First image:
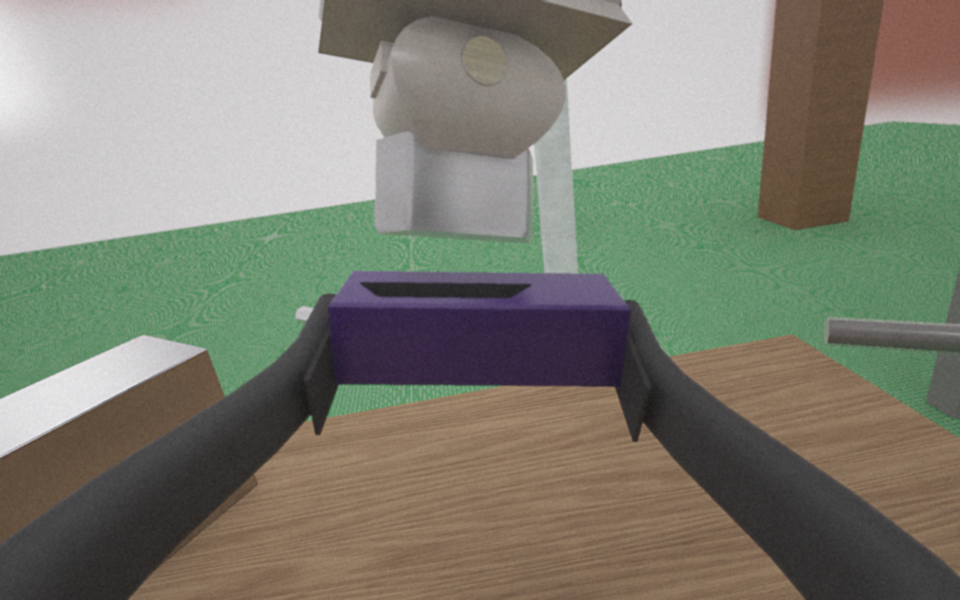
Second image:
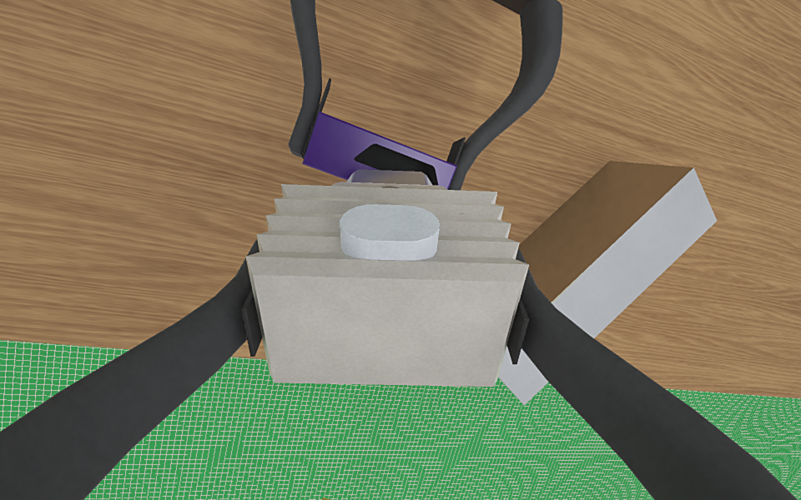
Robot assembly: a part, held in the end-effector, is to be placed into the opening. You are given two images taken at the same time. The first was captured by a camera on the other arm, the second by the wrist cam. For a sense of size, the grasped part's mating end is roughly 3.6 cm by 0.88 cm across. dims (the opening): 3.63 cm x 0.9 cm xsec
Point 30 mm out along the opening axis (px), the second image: (415, 169)
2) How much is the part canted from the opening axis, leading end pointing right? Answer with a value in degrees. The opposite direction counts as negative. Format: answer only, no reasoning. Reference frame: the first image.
-1
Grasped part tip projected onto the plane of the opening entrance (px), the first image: (463, 279)
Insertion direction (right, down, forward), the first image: [-0.02, 0.93, 0.37]
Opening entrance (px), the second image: (400, 165)
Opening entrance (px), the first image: (445, 290)
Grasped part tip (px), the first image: (463, 236)
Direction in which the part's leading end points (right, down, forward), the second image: [-0.01, -0.57, 0.82]
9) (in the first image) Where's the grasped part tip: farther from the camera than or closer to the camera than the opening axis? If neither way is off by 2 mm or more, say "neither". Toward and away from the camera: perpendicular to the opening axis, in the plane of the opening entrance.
Farther
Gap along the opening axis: 9.5 mm
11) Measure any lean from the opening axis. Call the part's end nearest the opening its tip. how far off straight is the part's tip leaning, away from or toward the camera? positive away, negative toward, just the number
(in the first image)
-23°
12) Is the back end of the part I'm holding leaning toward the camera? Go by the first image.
No.
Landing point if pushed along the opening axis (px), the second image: (386, 179)
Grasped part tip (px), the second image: (389, 180)
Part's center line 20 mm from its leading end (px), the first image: (464, 142)
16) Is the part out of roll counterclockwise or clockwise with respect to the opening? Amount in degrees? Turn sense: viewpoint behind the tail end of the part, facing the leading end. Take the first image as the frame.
20 deg counterclockwise
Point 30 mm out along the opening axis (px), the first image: (443, 135)
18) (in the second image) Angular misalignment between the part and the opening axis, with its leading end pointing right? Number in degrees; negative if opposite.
8
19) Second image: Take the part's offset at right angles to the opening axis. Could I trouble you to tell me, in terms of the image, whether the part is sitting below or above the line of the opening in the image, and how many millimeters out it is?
Below, 5.1 mm
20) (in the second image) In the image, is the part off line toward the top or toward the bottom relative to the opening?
Toward the bottom
